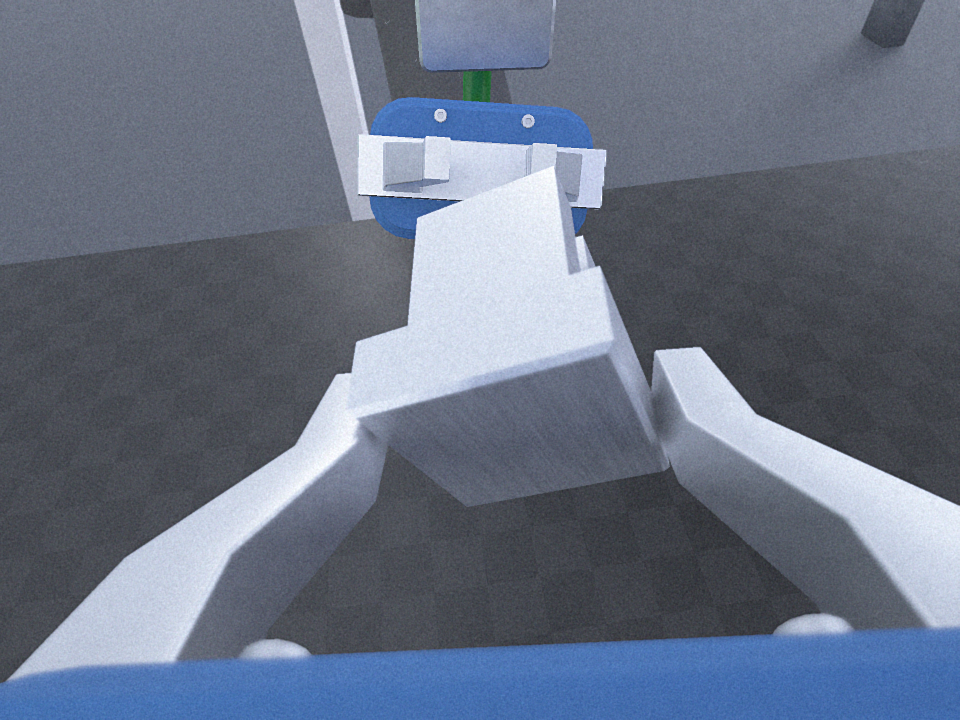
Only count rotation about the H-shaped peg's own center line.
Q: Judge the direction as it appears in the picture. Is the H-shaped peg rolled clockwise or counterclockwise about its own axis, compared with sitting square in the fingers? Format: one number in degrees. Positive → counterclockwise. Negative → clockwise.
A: 19
